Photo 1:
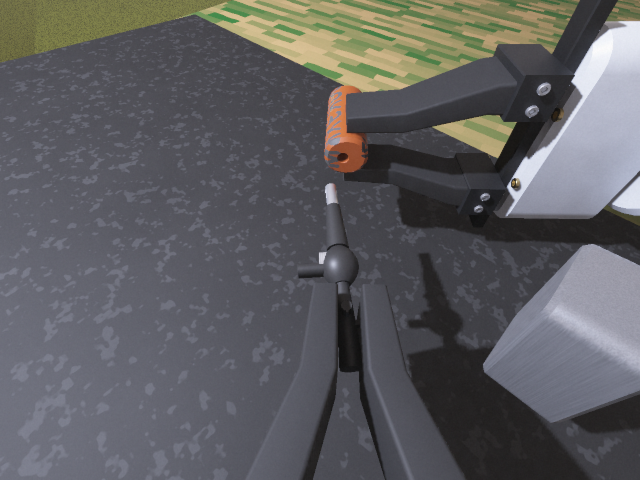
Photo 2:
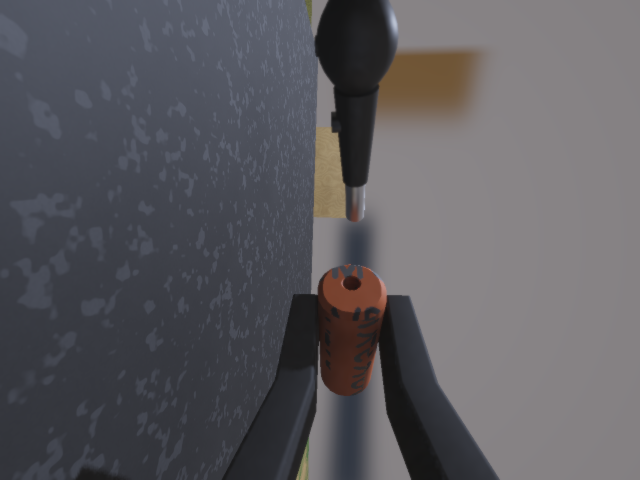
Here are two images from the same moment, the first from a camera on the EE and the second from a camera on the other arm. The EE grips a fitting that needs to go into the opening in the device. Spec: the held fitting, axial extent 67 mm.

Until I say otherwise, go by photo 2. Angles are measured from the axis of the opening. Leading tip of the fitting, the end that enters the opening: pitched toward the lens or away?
Away
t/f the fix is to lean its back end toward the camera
false
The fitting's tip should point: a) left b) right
a
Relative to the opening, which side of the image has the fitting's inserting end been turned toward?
Right
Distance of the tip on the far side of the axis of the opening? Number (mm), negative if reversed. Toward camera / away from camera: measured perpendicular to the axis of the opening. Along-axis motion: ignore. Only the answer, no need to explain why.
4.6
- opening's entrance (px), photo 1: (343, 157)
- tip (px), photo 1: (330, 187)
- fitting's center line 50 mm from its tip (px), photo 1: (344, 307)
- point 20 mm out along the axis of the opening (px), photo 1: (342, 189)
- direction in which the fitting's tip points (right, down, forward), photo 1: [-0.06, -0.81, 0.59]
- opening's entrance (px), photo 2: (351, 283)
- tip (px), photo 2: (354, 215)
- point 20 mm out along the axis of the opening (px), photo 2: (355, 224)
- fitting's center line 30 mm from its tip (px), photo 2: (356, 83)
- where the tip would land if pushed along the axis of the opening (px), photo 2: (350, 270)
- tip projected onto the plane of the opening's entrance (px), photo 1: (332, 157)
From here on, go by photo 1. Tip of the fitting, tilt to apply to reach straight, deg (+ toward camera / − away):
-3°
